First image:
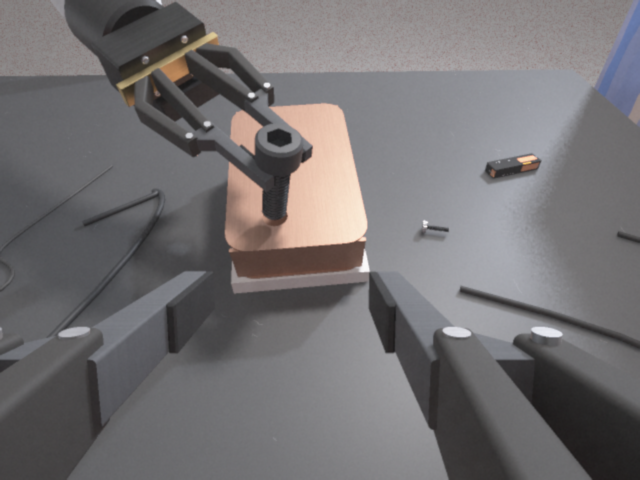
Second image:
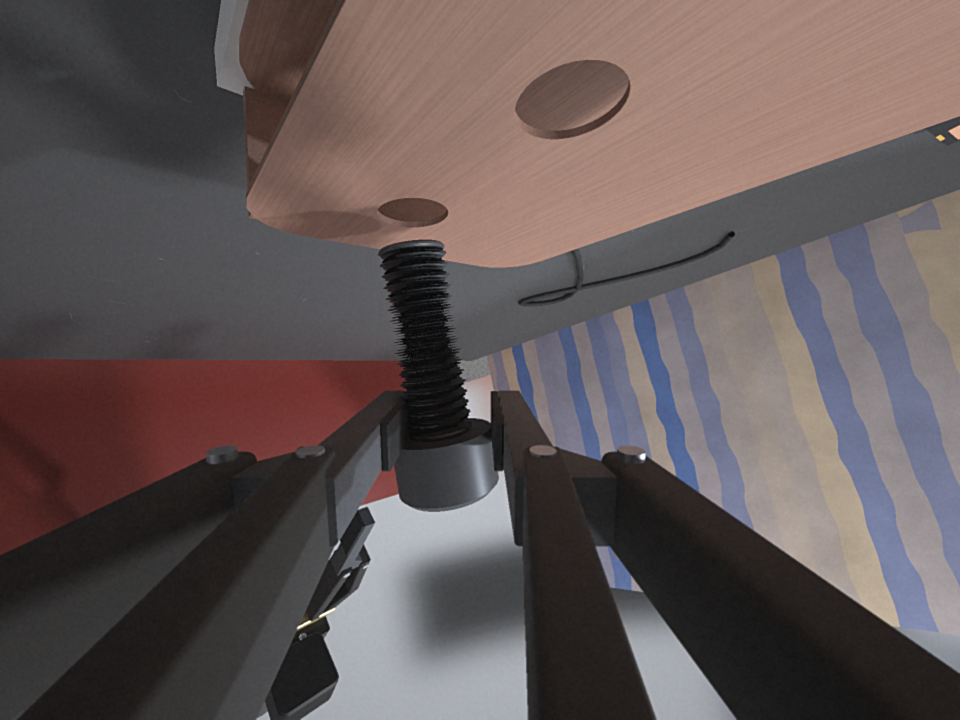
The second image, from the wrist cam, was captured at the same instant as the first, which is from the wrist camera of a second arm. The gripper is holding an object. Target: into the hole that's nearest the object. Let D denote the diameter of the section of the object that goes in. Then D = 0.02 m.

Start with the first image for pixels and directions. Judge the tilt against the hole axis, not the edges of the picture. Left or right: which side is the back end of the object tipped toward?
Right
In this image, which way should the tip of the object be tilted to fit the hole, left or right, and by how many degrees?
Right, 8 degrees
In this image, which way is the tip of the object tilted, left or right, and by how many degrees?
Left, 8 degrees
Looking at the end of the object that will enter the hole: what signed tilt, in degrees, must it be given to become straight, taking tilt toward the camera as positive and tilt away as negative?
4°
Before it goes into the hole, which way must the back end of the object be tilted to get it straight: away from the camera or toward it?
The back end must be tilted 4° away from the camera.
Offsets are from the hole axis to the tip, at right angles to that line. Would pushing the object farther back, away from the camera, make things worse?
No
